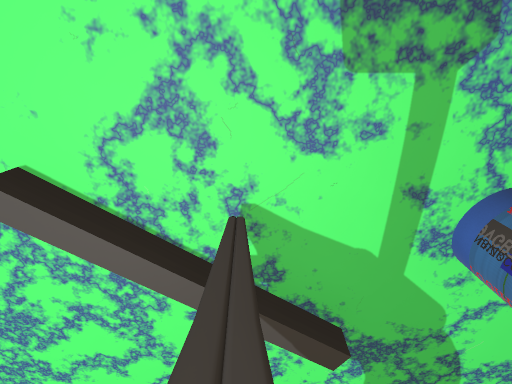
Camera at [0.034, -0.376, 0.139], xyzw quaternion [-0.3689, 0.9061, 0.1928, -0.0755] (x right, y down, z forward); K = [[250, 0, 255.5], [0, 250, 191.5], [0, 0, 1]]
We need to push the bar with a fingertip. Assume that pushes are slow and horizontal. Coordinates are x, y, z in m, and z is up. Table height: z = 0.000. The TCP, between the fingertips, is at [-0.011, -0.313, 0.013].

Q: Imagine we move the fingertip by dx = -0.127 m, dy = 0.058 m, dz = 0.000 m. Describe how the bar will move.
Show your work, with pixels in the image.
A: The push goes from [237, 222] to [305, 363].
In the image, it goes mostly down.
The center of mass is at [194, 281].
The push's line passes right of the center of mass.
Pushing down, right of the center of mass, turns it clockwise.
Answer: It slides, and turns clockwise by about 15° (seen from above).
